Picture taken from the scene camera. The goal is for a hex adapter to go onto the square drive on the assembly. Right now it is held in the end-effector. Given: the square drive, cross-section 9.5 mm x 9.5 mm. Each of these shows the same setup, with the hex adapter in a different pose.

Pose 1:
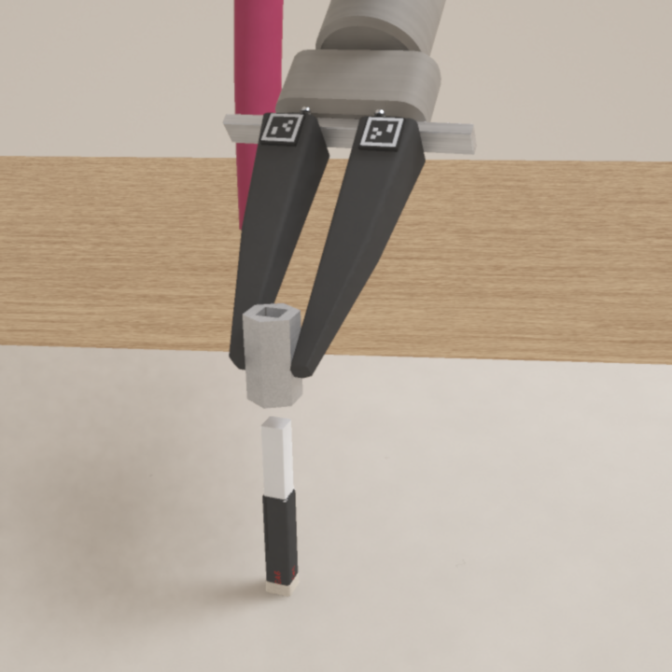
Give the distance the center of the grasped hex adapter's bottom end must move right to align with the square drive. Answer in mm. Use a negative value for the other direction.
0.0

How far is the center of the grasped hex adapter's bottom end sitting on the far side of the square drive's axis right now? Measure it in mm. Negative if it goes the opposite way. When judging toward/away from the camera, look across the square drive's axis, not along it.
0.0

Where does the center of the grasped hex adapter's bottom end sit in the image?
(275, 397)

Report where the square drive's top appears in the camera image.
(276, 422)

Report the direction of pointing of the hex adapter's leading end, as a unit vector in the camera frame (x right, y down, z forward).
[0.01, 0.93, 0.37]

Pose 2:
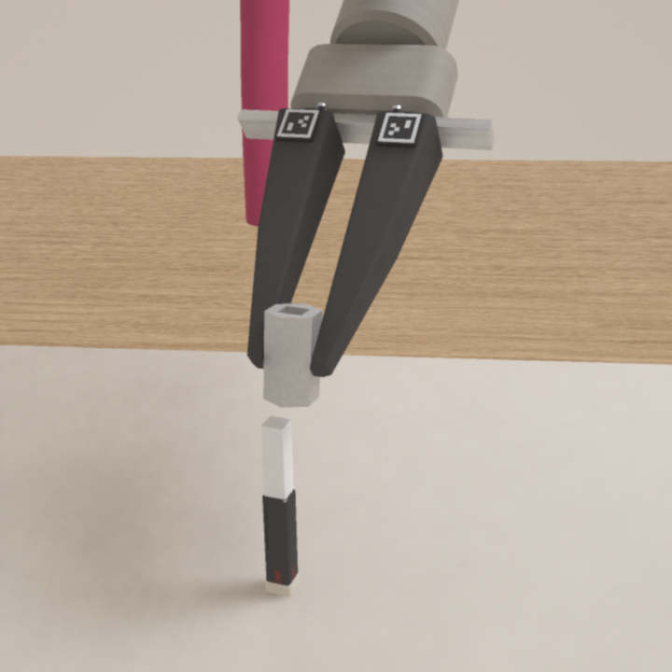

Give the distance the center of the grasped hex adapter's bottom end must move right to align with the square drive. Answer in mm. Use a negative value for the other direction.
-6.4

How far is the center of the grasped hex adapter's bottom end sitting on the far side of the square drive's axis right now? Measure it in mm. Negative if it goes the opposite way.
-3.2

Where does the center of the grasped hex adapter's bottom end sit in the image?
(291, 398)

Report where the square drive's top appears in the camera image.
(276, 422)

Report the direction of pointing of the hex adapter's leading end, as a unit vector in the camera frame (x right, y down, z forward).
[-0.04, 0.95, 0.30]

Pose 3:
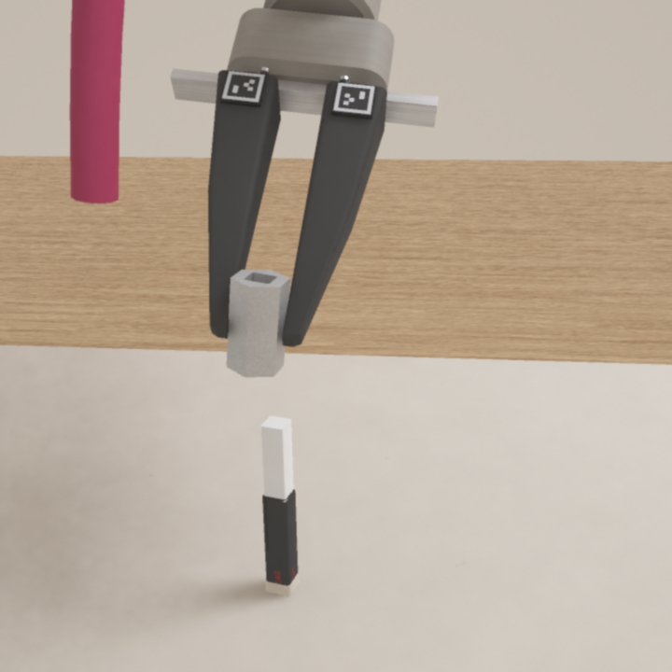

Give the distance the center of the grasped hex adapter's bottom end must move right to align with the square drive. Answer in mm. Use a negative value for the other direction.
+7.2

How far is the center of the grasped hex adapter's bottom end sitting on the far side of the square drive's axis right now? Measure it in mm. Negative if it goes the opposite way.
-6.3

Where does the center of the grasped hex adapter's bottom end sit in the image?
(255, 366)

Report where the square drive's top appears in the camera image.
(276, 422)

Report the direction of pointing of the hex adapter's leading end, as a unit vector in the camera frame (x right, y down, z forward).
[-0.09, 0.92, 0.38]

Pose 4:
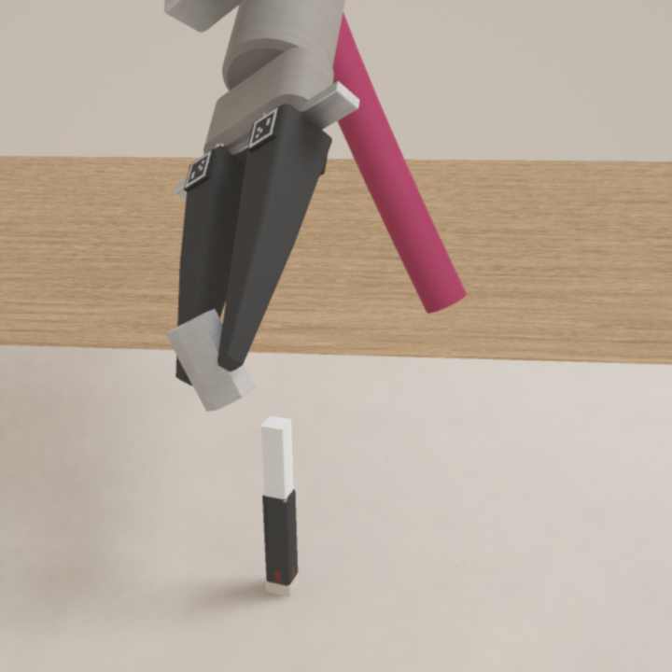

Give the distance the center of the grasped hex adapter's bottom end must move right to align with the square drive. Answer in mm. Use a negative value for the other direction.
+17.5

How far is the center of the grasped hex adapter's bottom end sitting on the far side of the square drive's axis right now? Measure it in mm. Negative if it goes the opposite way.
+9.7

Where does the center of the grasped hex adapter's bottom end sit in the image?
(231, 399)

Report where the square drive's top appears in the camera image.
(276, 422)

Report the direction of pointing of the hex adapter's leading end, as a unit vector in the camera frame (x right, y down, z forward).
[0.45, 0.89, 0.13]

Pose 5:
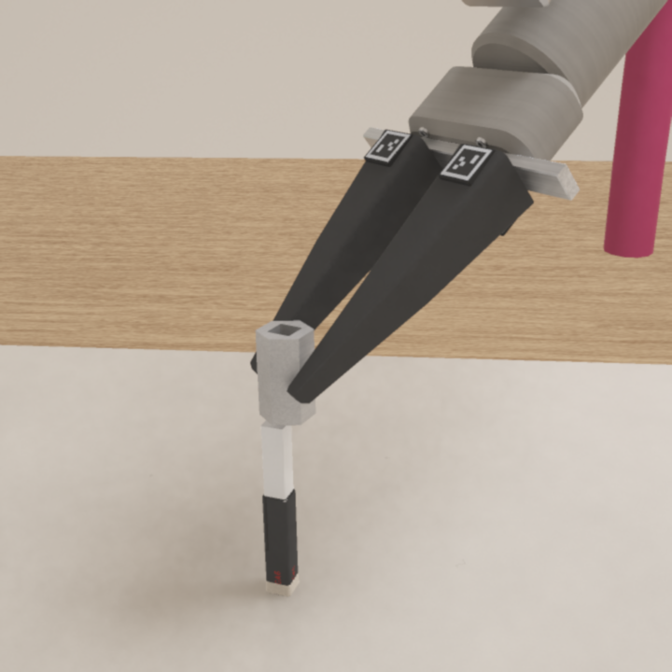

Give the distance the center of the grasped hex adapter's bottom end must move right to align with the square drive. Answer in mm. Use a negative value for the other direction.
-4.7

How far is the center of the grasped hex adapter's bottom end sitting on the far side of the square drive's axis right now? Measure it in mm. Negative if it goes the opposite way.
-4.7

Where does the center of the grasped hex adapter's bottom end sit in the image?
(287, 414)

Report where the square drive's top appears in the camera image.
(276, 422)

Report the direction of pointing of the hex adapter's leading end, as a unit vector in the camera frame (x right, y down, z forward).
[0.01, 0.93, 0.37]

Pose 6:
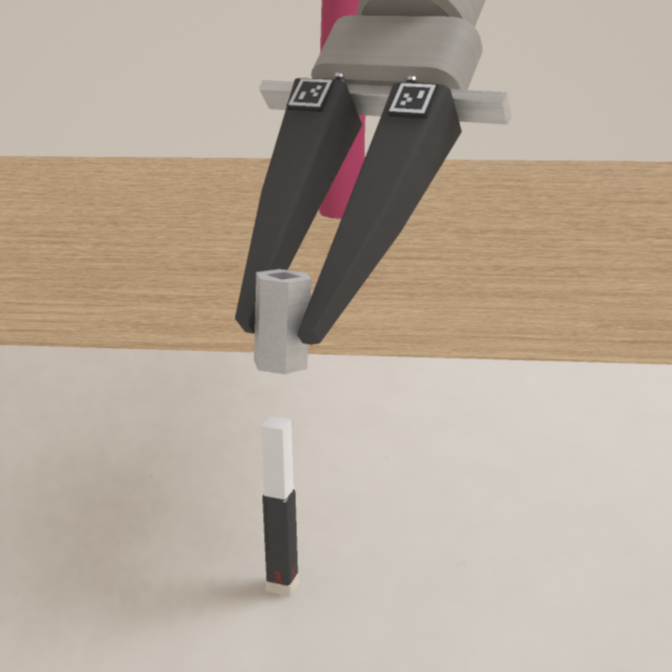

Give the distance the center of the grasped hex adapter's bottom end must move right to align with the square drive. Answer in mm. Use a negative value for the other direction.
-2.5

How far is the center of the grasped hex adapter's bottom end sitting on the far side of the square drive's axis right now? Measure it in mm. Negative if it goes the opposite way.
-0.8

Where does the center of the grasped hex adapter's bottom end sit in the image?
(280, 365)

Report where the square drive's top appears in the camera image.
(276, 422)

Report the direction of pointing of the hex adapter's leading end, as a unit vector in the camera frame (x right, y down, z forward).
[-0.06, 0.96, 0.29]

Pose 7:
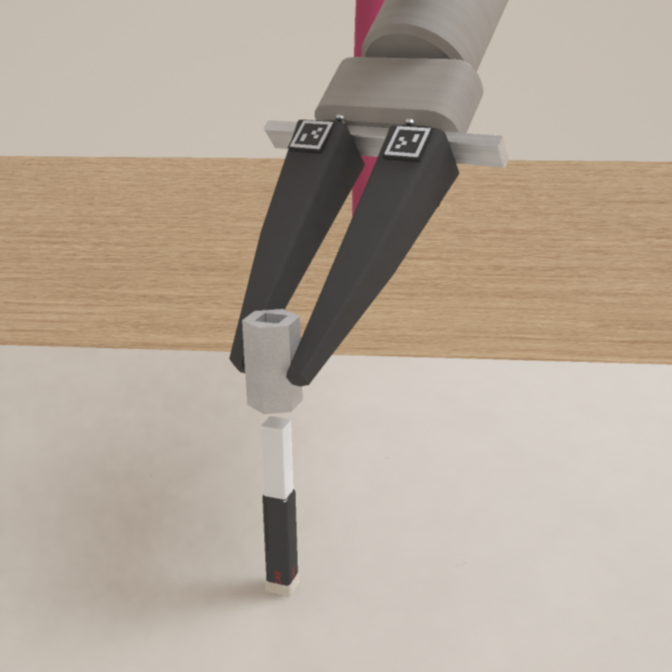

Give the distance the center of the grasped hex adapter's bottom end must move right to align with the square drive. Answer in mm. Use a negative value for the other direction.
+0.1

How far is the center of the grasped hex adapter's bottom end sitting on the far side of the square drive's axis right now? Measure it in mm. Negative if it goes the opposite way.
-0.1

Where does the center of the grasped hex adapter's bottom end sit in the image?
(275, 403)

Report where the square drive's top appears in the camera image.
(276, 422)

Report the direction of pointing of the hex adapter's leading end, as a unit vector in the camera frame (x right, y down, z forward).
[0.01, 0.93, 0.36]

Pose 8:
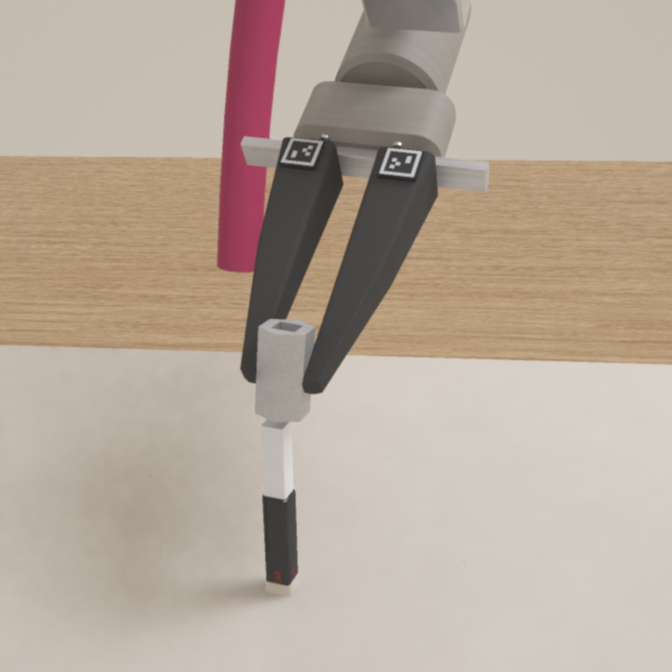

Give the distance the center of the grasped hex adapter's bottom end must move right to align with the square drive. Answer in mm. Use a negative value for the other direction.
-2.6

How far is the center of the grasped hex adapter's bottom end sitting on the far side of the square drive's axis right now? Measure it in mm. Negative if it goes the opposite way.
-1.5

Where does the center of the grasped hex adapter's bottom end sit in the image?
(282, 412)

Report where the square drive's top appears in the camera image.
(276, 422)

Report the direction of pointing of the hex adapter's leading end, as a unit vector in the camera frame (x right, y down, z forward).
[-0.07, 0.95, 0.31]
